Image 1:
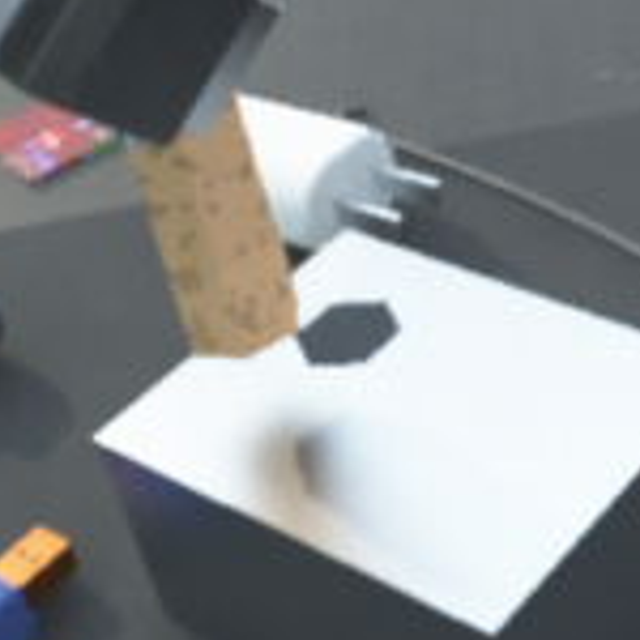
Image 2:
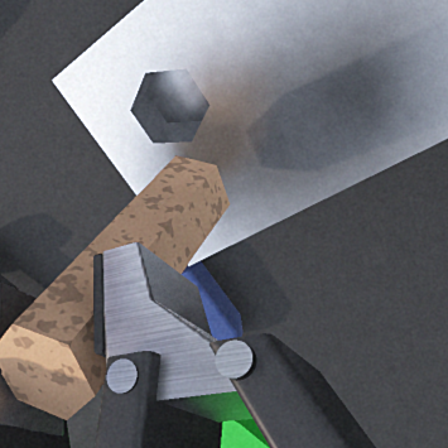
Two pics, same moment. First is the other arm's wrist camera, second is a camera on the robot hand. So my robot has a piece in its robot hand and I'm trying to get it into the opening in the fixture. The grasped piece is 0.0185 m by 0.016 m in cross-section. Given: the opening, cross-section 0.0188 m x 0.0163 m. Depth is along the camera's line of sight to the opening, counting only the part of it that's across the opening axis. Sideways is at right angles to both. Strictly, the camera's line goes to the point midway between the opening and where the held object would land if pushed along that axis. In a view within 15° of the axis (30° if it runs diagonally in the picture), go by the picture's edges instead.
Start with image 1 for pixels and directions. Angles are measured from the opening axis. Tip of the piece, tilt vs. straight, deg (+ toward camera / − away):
8°
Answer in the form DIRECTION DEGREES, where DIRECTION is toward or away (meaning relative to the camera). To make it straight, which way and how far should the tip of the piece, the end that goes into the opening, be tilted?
away 8
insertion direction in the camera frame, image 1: [0.14, 0.84, 0.52]
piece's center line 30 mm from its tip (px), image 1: x=194, y=157
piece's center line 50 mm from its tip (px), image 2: x=88, y=316
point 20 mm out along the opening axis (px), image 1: x=319, y=234
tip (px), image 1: x=247, y=329
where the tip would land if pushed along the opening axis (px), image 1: x=268, y=391
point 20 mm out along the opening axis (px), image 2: x=145, y=140
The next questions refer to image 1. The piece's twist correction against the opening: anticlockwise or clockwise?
The twist correction is anticlockwise.
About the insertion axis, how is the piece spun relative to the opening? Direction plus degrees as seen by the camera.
CW 13°
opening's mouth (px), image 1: x=347, y=332
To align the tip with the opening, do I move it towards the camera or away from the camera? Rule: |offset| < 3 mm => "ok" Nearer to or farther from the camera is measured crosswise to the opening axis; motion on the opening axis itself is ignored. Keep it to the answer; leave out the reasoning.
away
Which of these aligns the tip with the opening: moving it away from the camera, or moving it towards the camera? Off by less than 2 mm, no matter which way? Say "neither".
away
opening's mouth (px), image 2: x=168, y=107
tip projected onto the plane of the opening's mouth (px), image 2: x=201, y=170
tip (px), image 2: x=190, y=193
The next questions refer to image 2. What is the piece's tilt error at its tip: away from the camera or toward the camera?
The tip is off by 3° toward the camera.
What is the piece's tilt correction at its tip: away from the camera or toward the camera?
The tip needs 3° away from the camera.
